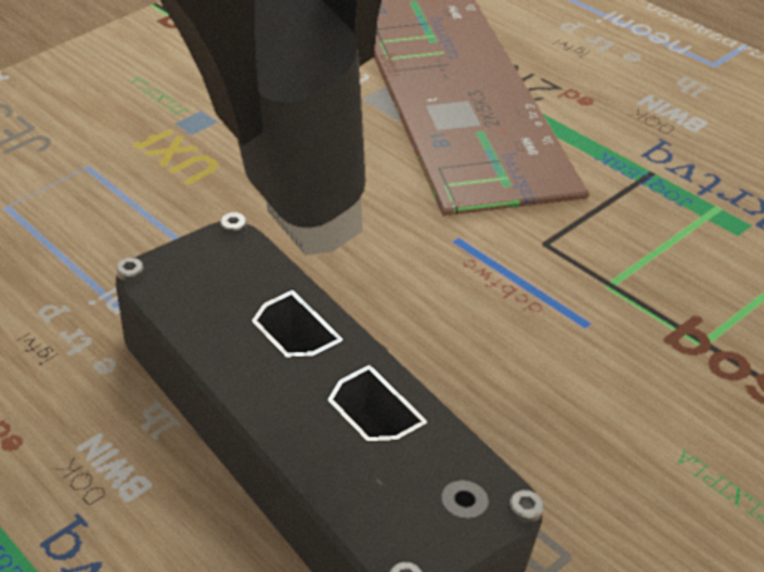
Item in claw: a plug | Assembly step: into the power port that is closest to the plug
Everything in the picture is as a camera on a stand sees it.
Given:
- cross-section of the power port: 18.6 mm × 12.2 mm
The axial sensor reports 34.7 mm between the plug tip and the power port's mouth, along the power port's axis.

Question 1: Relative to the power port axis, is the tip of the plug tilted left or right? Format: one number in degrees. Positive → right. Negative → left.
6

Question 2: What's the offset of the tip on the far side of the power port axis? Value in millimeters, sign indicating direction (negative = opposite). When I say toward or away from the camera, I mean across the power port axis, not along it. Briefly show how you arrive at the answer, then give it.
Tip at x=310, y=217, power port at x=293, y=326
Gap along the axis ≈ 34.7 mm
Pushed straight in, it lands at x=306, y=341
Its miss has a component of 14.6 px towards the camera
Scale that way ≈ 3.14 px/mm
Offset = 14.6 / 3.14 = 4.6 mm
So: -4.6

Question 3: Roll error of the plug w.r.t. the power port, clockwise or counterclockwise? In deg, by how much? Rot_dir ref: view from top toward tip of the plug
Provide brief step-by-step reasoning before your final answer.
Across its tip, its midline runs from x=286, y=234 to x=335, y=200
Matched to the power port, that would run from x=286, y=234 to x=335, y=200
So it's rolled about 0°
So: 0°

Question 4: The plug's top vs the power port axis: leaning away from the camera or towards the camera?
towards
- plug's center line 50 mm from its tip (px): x=284, y=41
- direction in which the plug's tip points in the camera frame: [0.16, 0.35, 0.92]
